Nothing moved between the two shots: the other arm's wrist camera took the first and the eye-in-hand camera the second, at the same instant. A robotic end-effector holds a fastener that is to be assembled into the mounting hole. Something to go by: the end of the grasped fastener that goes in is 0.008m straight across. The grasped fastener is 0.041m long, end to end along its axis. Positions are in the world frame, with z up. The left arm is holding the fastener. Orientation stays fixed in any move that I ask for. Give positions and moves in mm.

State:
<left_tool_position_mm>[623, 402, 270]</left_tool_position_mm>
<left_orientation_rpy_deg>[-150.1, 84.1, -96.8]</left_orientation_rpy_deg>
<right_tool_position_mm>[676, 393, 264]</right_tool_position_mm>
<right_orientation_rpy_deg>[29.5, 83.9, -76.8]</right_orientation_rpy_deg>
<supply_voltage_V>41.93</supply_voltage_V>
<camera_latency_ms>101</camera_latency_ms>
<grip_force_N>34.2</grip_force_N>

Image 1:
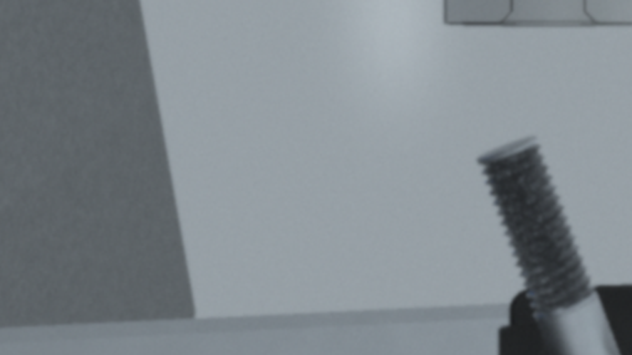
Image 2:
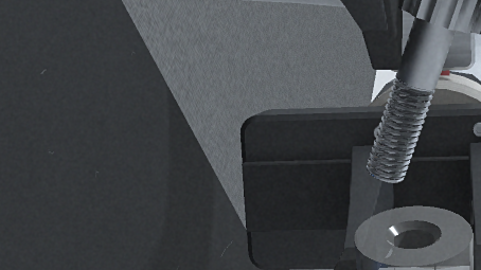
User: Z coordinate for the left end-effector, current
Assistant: 270
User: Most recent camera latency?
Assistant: 101 ms
